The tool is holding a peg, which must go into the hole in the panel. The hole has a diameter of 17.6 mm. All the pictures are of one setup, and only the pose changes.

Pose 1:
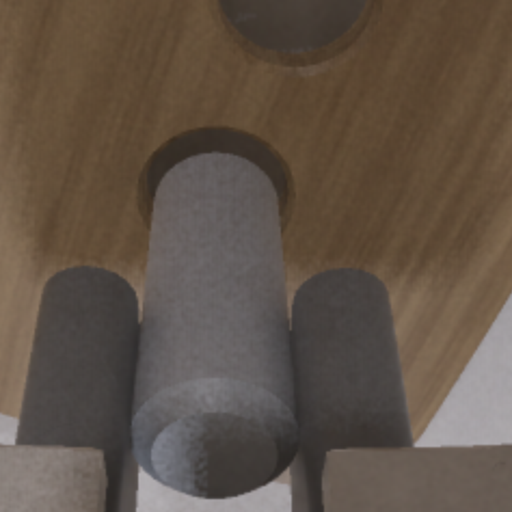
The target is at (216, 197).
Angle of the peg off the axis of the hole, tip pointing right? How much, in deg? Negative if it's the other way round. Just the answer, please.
0
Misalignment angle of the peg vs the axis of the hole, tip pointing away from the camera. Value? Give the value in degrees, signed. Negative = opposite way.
0
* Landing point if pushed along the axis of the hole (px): (216, 197)

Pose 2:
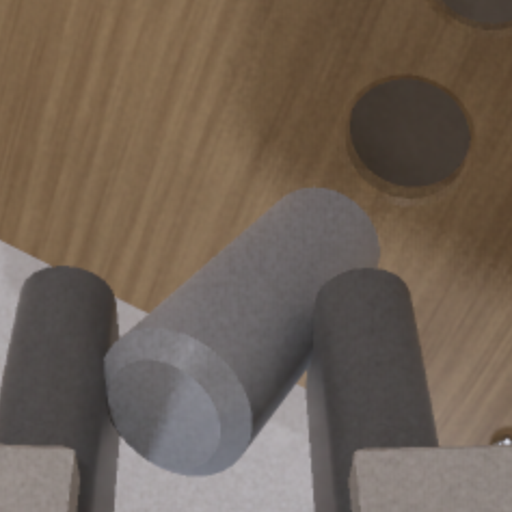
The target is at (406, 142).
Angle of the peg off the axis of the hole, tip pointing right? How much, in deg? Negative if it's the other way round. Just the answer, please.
9
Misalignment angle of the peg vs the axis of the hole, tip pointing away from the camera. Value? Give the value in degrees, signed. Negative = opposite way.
1
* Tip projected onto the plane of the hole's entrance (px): (353, 176)

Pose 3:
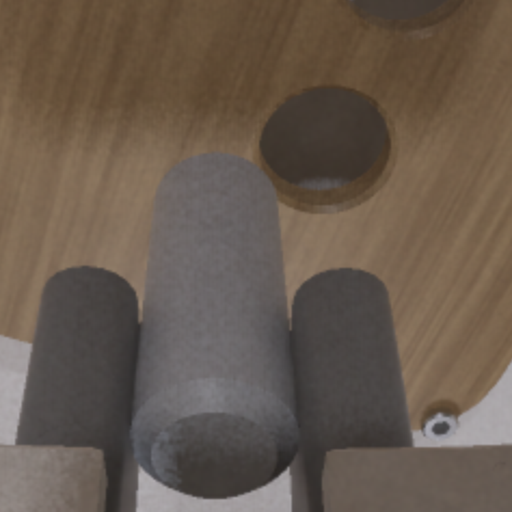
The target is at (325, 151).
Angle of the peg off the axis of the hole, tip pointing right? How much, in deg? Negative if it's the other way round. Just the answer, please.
0
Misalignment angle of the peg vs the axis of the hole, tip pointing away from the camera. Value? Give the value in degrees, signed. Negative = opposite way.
0
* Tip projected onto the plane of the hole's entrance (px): (216, 153)

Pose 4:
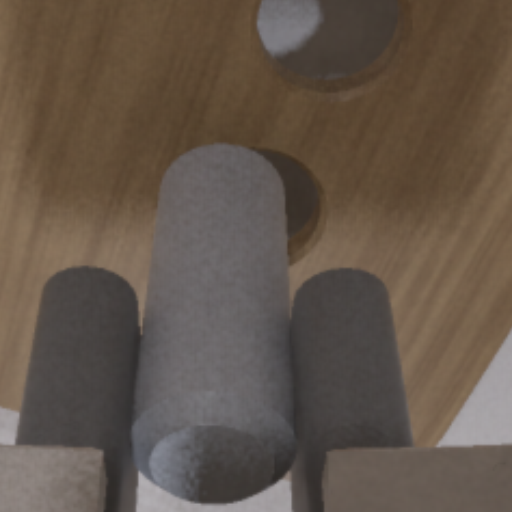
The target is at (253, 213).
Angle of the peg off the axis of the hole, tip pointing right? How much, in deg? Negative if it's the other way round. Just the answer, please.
1
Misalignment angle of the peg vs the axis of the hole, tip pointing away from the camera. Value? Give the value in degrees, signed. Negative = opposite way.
-5
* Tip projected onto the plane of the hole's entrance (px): (222, 162)

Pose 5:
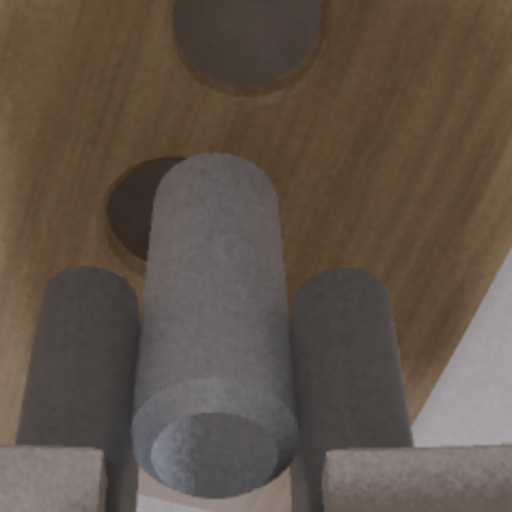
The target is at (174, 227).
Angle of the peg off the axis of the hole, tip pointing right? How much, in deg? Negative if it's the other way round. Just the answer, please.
1
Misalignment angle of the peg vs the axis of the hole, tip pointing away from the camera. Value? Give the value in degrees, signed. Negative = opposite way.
-4
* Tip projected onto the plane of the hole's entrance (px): (216, 196)

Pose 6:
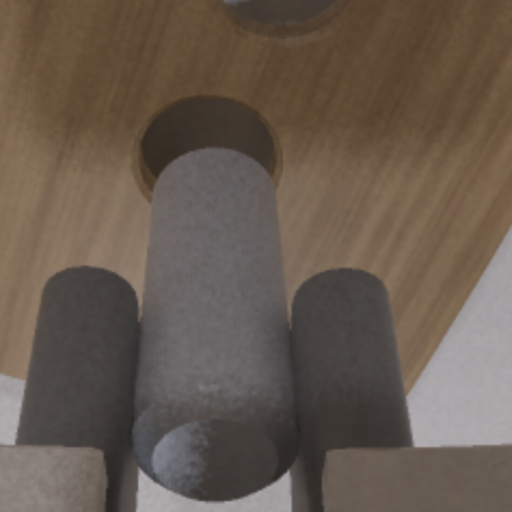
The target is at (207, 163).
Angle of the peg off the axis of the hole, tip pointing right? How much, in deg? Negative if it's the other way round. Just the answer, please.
0
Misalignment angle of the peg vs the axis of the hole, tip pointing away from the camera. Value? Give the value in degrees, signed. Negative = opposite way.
0
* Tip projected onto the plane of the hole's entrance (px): (214, 163)

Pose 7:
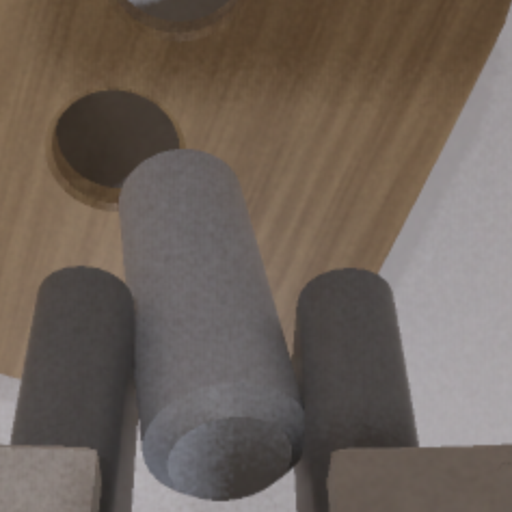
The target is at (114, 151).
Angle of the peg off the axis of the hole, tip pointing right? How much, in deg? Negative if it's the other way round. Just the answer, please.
-8
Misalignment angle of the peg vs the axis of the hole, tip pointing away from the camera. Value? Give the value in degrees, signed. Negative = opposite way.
-1
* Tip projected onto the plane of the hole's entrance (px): (183, 136)

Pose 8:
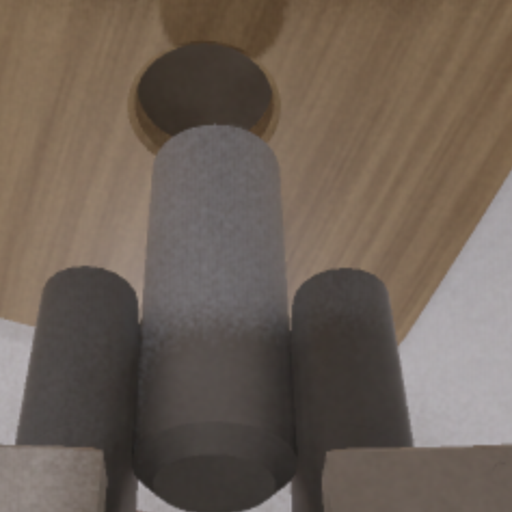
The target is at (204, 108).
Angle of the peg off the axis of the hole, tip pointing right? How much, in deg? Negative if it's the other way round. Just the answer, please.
0
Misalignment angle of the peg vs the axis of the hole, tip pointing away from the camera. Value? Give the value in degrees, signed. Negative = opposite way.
-6
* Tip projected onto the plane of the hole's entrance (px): (216, 115)
